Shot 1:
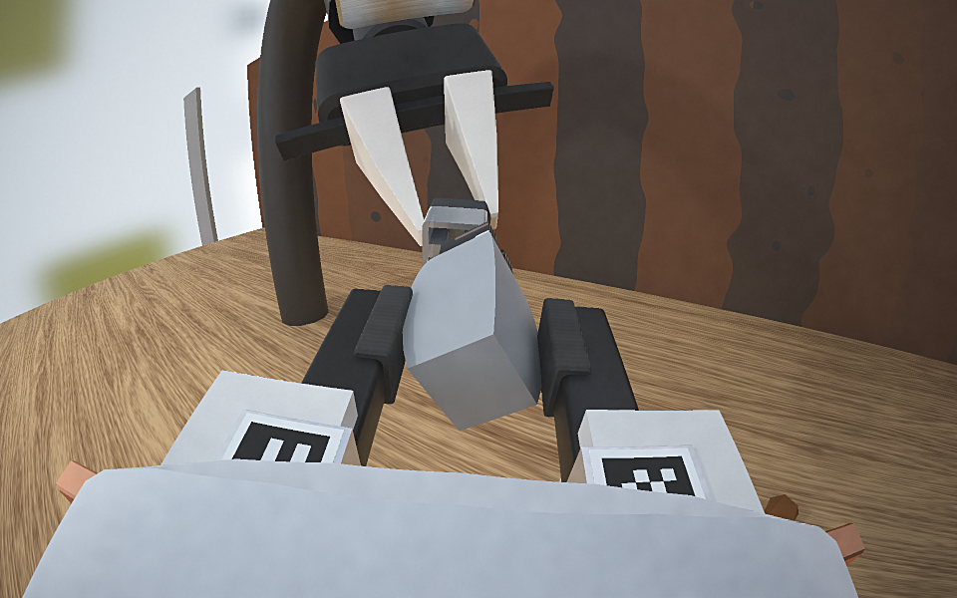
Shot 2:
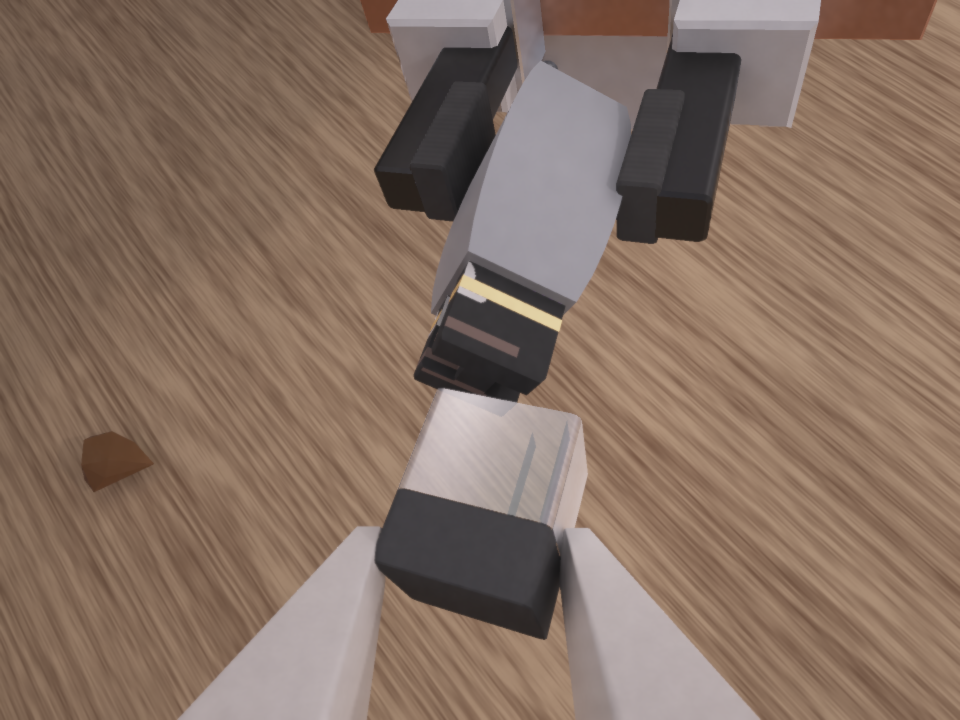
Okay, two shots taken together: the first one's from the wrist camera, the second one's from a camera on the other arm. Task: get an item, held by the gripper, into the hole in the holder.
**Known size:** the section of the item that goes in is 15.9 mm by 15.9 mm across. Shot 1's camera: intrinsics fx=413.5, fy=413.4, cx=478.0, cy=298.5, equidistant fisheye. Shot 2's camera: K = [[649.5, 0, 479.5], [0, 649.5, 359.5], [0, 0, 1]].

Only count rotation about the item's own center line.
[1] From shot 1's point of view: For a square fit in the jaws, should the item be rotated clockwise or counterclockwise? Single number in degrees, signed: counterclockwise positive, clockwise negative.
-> -31

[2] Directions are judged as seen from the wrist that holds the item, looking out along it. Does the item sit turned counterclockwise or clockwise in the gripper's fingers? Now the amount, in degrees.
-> Counterclockwise, 31°

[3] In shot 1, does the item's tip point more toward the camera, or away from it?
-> Away

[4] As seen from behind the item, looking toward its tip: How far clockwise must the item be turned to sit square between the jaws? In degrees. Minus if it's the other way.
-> 31

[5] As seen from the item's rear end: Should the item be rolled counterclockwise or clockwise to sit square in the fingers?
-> Clockwise
